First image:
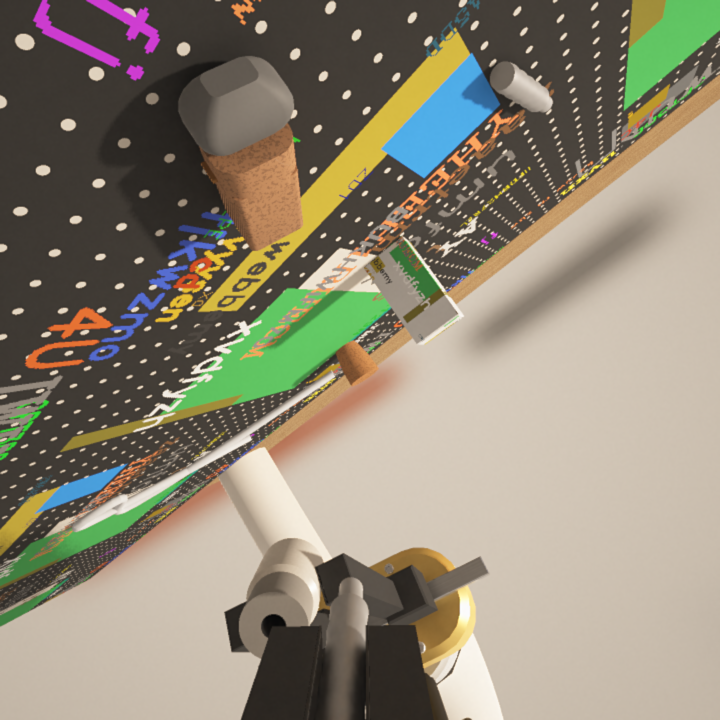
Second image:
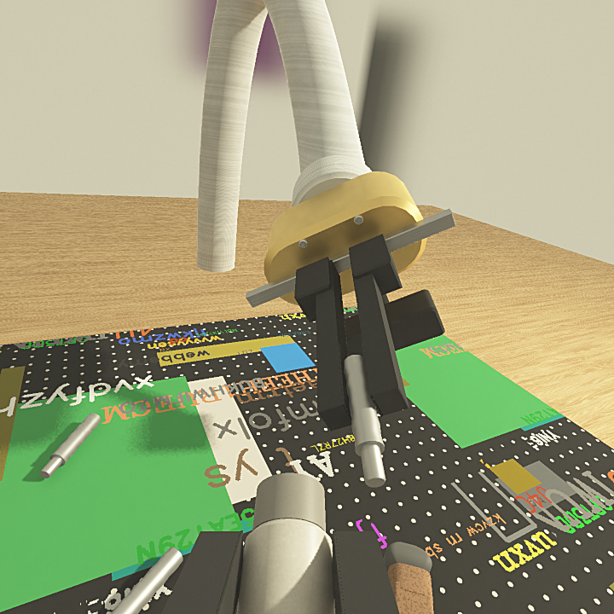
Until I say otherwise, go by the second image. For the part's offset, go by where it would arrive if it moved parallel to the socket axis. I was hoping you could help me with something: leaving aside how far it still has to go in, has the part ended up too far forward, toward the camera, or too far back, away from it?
back
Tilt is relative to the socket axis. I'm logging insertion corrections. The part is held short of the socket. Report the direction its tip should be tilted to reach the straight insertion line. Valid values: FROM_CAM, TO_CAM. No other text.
TO_CAM
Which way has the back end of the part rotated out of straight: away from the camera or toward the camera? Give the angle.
Toward the camera, 2°
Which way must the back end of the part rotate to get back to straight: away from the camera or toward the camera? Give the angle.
Away from the camera, 2°
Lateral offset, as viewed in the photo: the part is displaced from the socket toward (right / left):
Right
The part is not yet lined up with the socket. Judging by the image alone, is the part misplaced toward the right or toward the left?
Toward the right
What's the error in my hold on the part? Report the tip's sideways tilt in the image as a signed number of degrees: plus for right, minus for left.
2°
